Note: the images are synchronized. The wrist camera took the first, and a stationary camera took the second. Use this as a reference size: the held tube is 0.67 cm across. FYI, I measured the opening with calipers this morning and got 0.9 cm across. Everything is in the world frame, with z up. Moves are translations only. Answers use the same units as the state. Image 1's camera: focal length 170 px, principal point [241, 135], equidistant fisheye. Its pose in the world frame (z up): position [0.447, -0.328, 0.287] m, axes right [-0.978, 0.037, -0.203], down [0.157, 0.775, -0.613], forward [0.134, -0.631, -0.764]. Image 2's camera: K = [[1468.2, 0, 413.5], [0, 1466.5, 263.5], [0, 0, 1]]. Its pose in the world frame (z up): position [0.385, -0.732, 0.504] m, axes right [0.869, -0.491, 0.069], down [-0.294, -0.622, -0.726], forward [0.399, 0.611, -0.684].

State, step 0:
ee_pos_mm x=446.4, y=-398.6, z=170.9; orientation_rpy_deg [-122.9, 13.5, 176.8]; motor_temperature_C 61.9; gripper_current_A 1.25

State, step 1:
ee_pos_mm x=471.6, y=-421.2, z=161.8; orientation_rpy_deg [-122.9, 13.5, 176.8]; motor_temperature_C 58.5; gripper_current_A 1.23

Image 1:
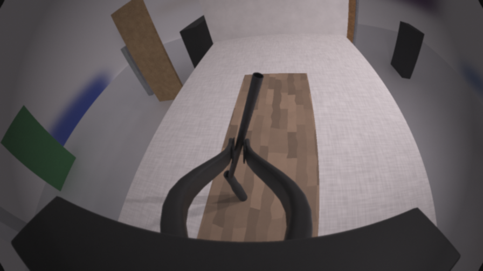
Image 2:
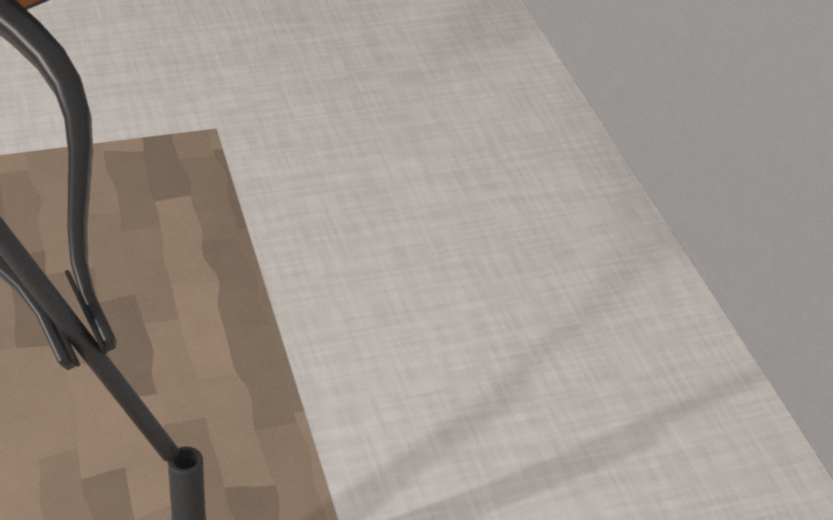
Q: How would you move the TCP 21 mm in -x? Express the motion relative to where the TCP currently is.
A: x=-21.0, y=0.0, z=0.0
